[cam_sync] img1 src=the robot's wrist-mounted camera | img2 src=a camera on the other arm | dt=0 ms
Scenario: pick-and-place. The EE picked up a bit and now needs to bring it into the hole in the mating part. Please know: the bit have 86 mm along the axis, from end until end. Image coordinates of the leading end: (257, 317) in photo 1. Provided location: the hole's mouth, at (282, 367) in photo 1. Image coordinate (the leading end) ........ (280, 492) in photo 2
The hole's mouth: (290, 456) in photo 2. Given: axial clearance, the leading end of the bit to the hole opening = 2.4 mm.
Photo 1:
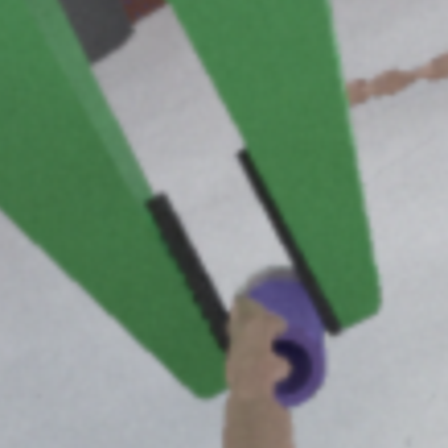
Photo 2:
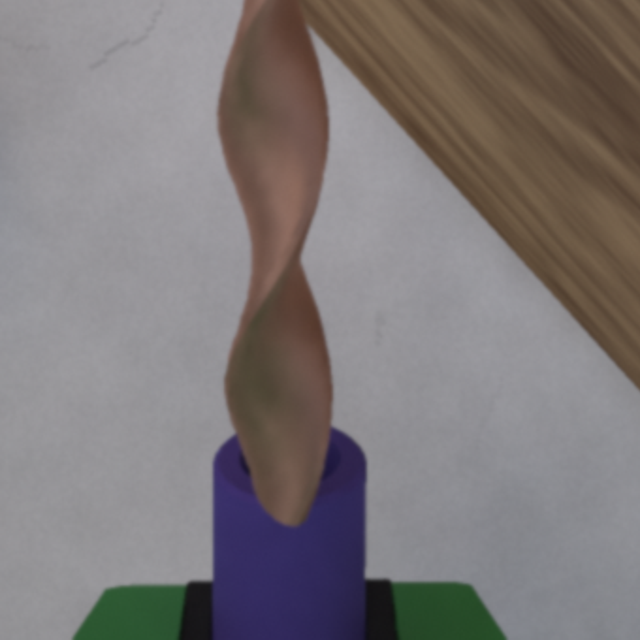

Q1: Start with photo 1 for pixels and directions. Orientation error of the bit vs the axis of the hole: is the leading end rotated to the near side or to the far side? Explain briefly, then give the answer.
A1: If it were straight, the bit would be seen about 17° from end-on
It's seen about 15° from end-on
Its tail end leans 17 - 15 = 2° to the near side, so its leading end points to the far side
=> Far side
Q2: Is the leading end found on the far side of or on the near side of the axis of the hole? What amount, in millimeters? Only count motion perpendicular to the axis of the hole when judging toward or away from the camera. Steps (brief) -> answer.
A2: Photo 1: leading end at (257, 317), hole at (282, 367)
Photo 2: leading end at (280, 492), hole at (290, 456)
Let g be the gap along the axis, d the offset away from photo 1's camera, and s the offset to the right in photo 1
s ≈ -3.3 mm
In photo 1 it looks -6.8 mm out along the axis: 0.32 g + 0.95 d + 0.02 s = -6.8
In photo 2 it looks -2.3 mm out along the axis: 0.86 g + 0.45 d + 0.23 s = -2.3
Solving: g = 2.3 mm, d = -7.9 mm
=> Near side, 7.9 mm
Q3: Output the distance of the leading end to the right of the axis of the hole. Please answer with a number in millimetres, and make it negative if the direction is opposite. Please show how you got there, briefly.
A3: Leading end at (257, 317), hole at (282, 367)
Gap along the axis ≈ 2.4 mm
Pushed straight in, it lands at (257, 312)
Its miss has a component of 24.0 px left
Scale that way ≈ 7.22 px/mm
Offset = 24.0 / 7.22 = 3.3 mm
=> -3.3
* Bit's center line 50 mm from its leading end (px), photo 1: (258, 436)
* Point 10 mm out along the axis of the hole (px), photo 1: (283, 391)
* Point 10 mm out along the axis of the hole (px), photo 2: (290, 337)
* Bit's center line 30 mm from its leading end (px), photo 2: (272, 85)
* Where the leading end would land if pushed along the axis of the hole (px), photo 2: (280, 524)
